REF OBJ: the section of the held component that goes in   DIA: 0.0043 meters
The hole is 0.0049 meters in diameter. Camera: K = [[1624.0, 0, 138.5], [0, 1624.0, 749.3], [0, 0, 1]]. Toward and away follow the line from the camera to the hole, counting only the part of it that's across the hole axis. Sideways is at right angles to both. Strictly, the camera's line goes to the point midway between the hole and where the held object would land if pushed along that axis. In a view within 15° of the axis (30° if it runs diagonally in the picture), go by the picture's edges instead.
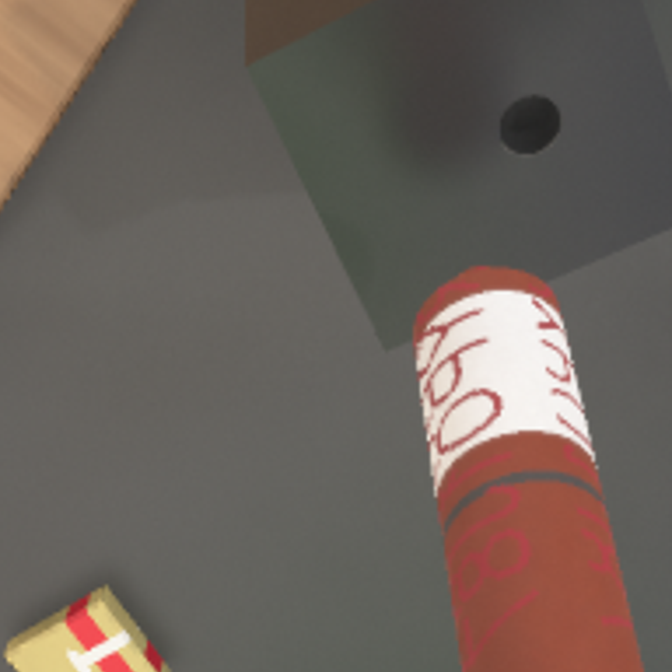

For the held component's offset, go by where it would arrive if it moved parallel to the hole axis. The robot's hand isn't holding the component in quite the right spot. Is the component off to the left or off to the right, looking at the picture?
It's off to the left.

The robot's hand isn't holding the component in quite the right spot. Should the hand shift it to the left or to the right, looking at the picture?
It should shift it to the right.

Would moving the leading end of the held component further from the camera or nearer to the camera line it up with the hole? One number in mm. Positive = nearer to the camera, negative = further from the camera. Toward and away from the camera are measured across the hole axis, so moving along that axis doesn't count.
+4.3

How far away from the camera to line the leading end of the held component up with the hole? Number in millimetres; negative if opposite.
-4.3

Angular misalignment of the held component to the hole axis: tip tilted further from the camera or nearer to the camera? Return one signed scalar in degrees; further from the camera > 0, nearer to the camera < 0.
-10
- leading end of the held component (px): [478, 287]
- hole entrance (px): [529, 126]
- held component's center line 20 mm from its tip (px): [512, 467]
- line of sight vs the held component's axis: 40°
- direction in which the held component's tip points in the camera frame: [0.00, -0.81, 0.58]
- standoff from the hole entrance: 15.0 mm
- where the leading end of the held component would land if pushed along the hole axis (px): [460, 200]
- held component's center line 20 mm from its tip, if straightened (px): [507, 428]
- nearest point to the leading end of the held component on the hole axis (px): [554, 210]
